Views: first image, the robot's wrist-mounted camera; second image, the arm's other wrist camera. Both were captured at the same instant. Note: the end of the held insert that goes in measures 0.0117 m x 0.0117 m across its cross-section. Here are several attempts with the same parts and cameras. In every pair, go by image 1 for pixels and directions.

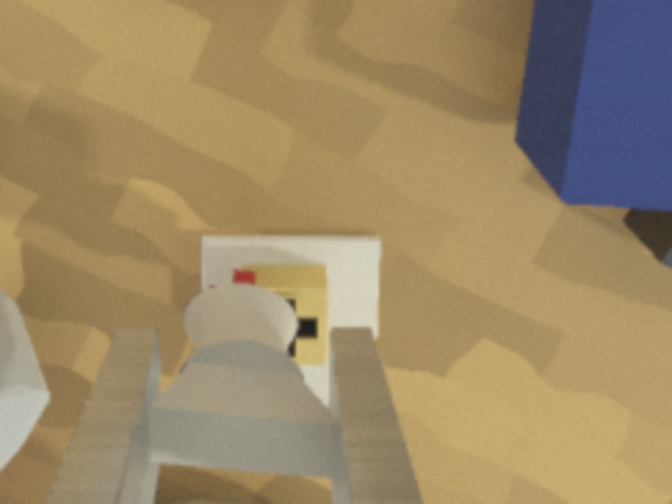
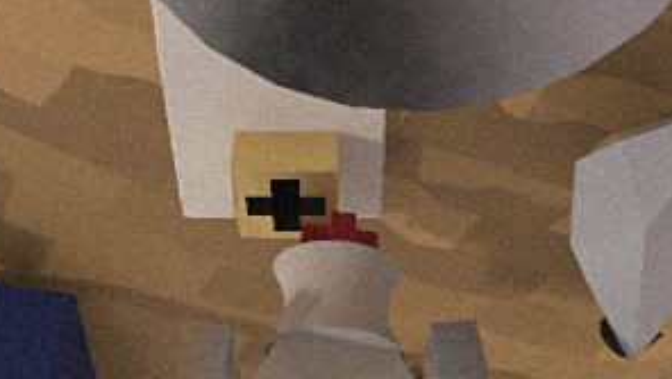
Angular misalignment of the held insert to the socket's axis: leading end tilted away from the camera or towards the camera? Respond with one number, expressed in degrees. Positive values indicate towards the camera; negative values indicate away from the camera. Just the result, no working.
0
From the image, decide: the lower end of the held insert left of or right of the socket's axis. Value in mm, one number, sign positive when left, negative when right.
8.1
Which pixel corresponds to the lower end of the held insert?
(240, 297)
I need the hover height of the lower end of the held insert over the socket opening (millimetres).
0.4 mm

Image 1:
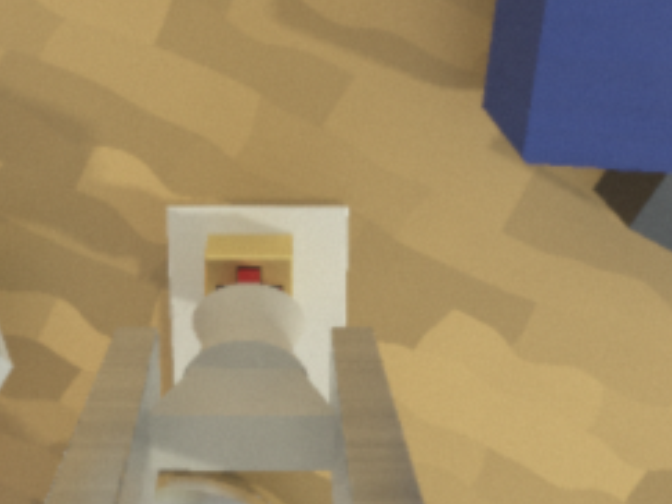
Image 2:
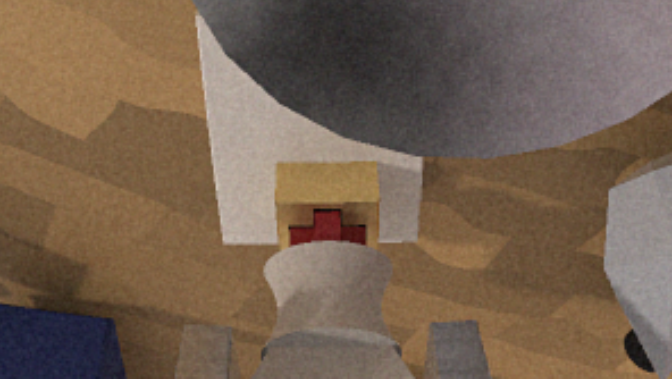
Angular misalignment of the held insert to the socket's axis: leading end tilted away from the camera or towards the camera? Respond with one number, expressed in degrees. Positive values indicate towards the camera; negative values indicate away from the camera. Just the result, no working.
0
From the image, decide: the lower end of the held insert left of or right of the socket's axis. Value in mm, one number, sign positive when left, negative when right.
-0.1
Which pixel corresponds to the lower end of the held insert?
(249, 297)
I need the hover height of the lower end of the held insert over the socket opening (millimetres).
0.2 mm
